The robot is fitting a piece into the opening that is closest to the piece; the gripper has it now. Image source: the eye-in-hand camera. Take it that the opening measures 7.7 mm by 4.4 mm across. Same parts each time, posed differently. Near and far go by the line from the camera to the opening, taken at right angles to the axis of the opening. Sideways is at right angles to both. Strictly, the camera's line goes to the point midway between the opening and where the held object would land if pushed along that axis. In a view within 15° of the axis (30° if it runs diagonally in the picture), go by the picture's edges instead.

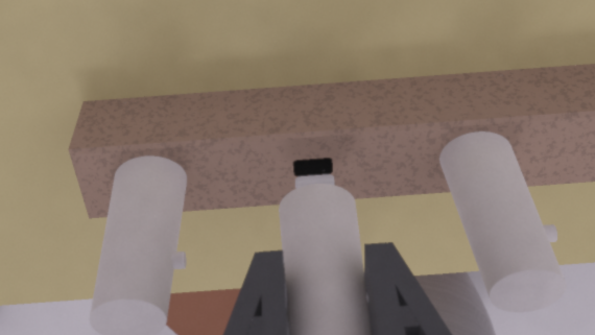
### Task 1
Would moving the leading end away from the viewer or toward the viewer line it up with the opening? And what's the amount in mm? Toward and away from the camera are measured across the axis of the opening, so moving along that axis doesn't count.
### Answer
0.0 mm
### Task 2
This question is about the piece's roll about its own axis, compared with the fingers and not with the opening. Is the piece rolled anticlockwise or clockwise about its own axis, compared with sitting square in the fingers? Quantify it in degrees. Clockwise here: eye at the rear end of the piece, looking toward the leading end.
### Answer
0°
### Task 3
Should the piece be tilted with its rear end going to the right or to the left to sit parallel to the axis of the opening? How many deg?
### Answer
0°
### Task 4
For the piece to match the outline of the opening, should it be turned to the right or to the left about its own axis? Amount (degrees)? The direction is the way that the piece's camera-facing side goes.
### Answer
0°
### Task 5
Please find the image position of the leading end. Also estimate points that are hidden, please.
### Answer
(314, 183)
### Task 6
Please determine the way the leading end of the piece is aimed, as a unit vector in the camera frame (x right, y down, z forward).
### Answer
[-0.04, -0.57, 0.82]

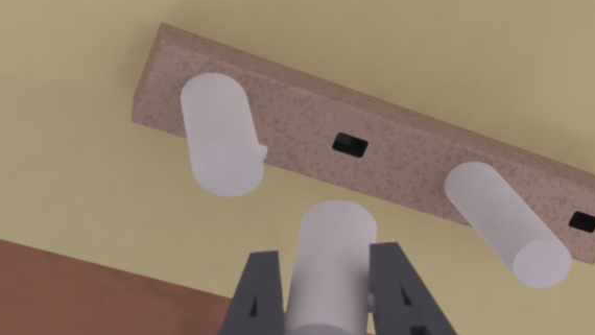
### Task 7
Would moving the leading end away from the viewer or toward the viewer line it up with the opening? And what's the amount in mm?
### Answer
toward, 0.4 mm
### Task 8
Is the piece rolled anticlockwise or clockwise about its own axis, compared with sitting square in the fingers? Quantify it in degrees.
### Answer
clockwise, 1°
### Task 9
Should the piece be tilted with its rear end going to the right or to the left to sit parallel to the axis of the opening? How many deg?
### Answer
right, 16°
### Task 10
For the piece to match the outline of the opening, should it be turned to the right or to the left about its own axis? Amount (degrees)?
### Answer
right, 26°
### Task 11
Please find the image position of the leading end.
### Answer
(340, 210)
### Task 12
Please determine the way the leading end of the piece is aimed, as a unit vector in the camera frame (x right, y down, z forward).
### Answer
[0.14, -0.35, 0.93]

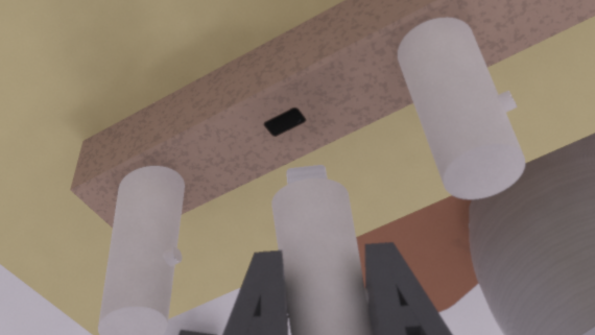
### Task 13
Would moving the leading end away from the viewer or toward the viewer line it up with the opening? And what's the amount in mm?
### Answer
toward, 6.1 mm
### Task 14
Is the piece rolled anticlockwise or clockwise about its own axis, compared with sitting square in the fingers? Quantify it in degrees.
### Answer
0°
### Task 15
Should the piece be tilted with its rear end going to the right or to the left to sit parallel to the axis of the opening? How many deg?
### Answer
left, 2°
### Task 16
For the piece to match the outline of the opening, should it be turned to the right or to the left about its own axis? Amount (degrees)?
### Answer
left, 28°
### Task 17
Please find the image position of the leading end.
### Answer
(305, 173)
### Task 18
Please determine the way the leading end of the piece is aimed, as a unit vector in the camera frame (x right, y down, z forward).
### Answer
[-0.10, -0.65, 0.76]

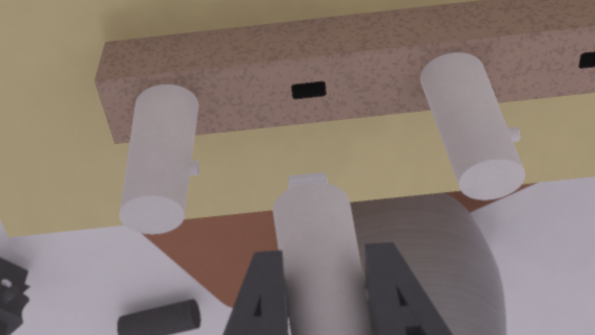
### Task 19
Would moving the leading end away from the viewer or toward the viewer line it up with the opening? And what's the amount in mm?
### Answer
away, 0.7 mm
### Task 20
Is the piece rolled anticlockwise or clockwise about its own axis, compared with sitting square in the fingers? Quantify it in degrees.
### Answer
0°
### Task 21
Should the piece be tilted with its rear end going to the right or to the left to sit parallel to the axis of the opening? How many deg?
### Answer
left, 3°
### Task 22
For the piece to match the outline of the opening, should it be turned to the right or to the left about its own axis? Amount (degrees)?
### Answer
left, 2°
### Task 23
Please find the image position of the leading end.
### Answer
(307, 181)
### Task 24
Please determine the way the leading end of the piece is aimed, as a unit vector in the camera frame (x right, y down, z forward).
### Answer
[-0.09, -0.58, 0.81]

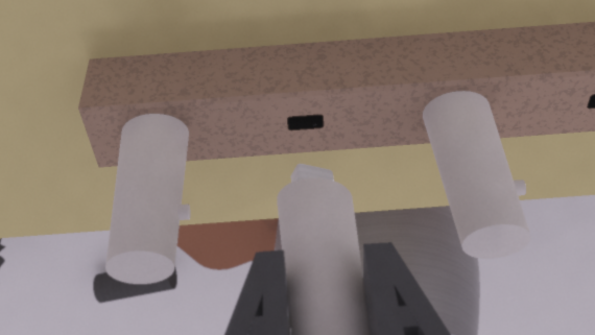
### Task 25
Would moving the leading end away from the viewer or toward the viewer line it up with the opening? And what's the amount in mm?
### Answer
away, 4.8 mm
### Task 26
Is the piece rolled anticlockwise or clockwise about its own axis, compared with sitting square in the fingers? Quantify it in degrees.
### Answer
clockwise, 24°
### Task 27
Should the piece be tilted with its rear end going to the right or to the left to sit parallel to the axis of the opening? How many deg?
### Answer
left, 1°
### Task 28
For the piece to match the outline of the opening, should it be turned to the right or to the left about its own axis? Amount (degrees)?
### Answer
left, 24°
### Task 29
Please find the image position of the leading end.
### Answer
(311, 173)
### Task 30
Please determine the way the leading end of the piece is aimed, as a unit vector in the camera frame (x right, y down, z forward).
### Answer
[-0.06, -0.65, 0.76]

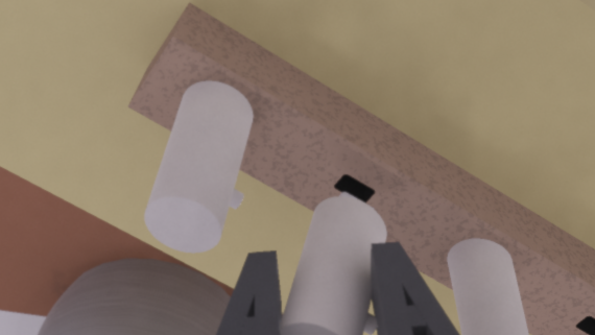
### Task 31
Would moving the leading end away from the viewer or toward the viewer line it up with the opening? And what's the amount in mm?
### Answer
away, 0.1 mm
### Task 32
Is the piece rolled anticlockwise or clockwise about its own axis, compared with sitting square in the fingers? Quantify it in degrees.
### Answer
clockwise, 30°
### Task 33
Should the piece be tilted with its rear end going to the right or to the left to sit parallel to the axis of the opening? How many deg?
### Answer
right, 8°
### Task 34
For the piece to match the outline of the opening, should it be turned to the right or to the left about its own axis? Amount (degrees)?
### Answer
right, 8°
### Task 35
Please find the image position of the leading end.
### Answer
(354, 207)
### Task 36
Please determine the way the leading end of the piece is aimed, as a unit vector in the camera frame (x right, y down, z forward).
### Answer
[0.23, -0.38, 0.90]

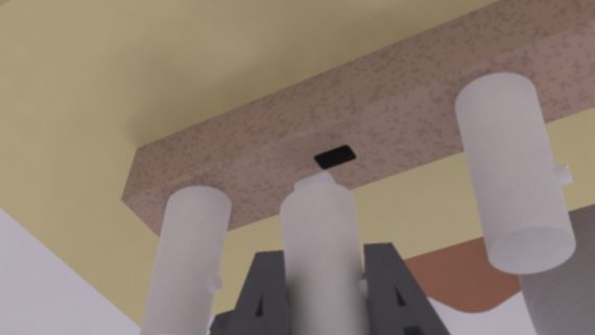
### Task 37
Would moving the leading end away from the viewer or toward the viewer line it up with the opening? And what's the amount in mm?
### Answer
toward, 2.9 mm
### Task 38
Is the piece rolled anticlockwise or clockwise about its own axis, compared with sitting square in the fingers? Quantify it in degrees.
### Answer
anticlockwise, 23°
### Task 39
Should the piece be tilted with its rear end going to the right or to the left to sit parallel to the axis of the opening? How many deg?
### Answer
left, 6°
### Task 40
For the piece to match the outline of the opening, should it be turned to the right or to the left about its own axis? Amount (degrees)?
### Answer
left, 4°
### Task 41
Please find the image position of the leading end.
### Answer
(314, 183)
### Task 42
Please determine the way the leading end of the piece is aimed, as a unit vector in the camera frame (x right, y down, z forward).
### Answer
[-0.04, -0.57, 0.82]

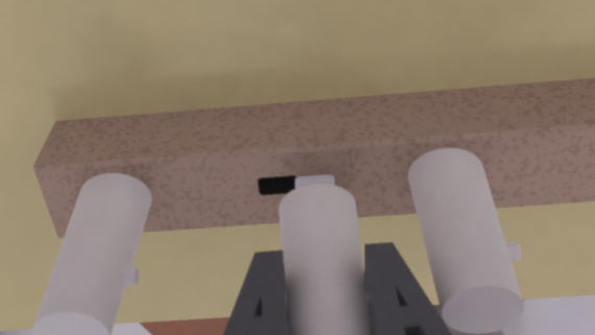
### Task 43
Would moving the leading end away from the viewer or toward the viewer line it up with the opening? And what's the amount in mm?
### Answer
away, 1.0 mm
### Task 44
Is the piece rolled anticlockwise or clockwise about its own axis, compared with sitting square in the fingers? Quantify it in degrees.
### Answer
0°
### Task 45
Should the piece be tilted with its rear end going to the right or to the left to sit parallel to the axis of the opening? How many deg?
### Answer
left, 3°
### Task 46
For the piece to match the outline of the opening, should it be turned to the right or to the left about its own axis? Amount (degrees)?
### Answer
left, 2°
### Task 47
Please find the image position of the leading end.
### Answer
(314, 183)
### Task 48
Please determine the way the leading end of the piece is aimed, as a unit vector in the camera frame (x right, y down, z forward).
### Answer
[-0.04, -0.57, 0.82]
